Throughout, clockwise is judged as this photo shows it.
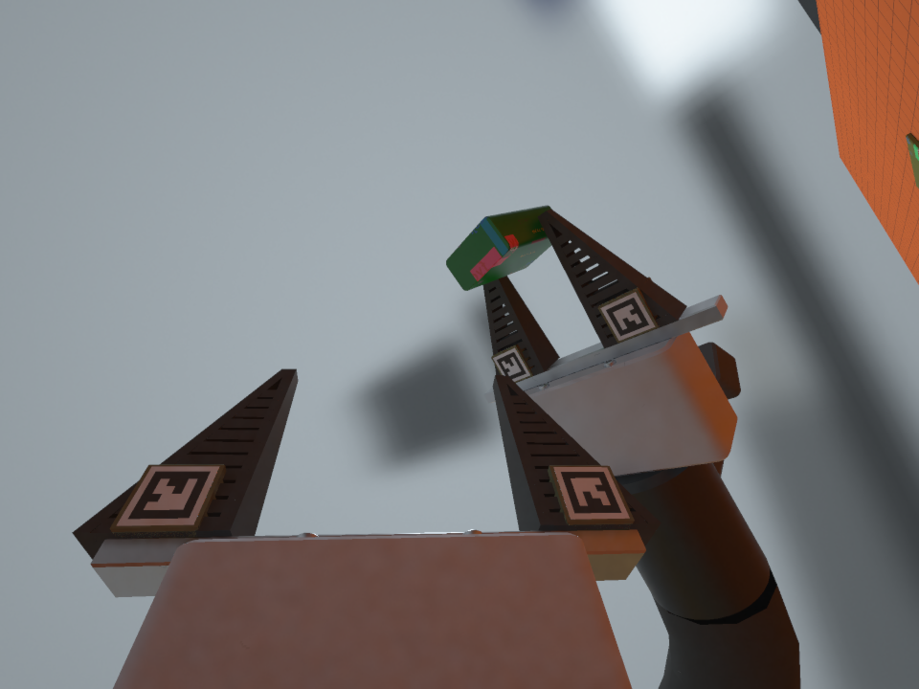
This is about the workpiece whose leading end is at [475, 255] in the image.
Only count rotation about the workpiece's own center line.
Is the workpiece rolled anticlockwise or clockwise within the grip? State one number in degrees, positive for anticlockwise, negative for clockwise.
9
